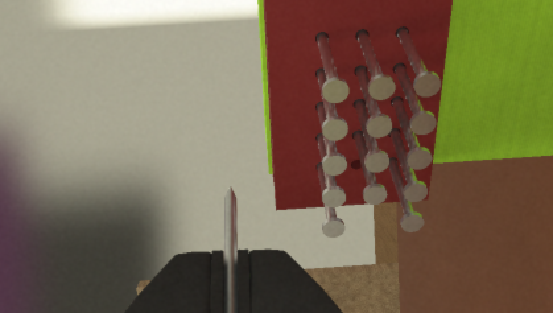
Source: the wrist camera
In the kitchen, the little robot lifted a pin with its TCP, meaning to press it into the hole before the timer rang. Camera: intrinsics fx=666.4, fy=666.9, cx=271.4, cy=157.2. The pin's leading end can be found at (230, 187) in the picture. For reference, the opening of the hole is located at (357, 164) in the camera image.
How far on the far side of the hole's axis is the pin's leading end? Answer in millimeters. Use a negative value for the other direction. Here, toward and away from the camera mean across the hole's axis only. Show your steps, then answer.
Tip at (230, 187), hole at (357, 164)
Gap along the axis ≈ 28.9 mm
Pushed straight in, it lands at (229, 100)
Its miss has a component of 81.9 px closer to the camera
Scale that way ≈ 3.78 px/mm
Offset = 81.9 / 3.78 = 21.7 mm
Answer: -21.7
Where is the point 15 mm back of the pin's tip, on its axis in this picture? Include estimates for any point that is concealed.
(230, 248)
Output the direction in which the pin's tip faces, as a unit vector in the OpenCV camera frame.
[-0.05, -0.60, 0.80]
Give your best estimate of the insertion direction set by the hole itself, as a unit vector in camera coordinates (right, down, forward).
[-0.05, -0.59, 0.81]
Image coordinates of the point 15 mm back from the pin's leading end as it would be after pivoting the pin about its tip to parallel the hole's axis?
(230, 247)
